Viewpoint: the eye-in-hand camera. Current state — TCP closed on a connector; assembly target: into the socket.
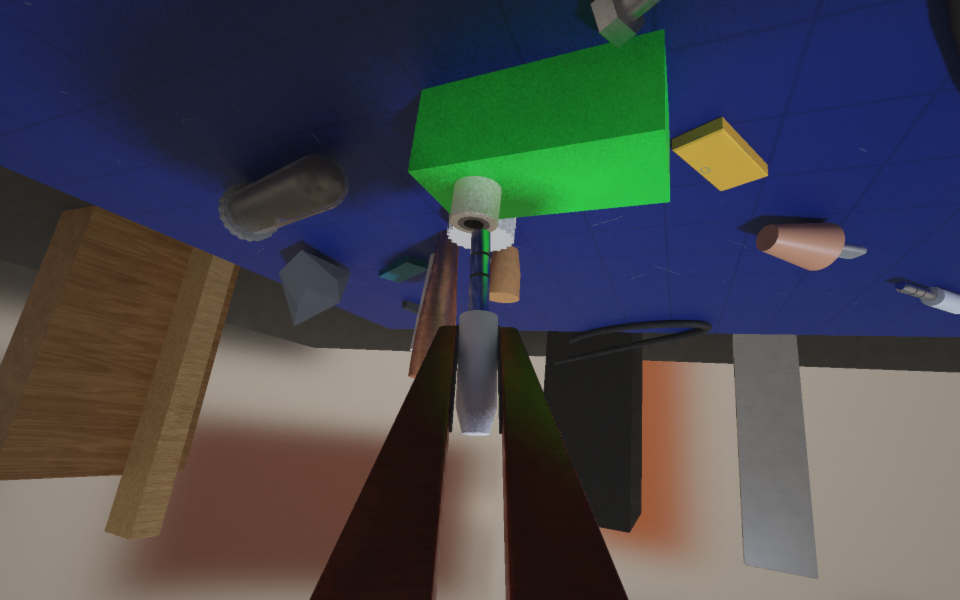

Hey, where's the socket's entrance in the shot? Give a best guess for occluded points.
[473, 224]
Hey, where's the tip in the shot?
[481, 231]
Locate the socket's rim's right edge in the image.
[483, 225]
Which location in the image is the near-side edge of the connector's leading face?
[481, 228]
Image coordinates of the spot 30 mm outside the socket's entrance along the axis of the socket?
[463, 311]
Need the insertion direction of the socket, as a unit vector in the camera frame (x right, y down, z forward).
[0.11, -0.96, 0.28]
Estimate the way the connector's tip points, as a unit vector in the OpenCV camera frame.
[0.02, -0.92, 0.39]
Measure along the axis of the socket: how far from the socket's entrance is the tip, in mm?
2.8 mm
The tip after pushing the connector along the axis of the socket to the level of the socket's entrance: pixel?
[482, 223]
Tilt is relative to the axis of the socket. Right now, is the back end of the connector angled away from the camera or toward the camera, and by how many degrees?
Toward the camera, 7.4 degrees
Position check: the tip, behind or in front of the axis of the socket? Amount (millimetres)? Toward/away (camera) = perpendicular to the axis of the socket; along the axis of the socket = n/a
in front, 0.9 mm
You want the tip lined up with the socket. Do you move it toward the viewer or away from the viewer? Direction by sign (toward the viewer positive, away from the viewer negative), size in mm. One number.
-0.9
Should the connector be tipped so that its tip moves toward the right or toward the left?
Its tip should move toward the right.
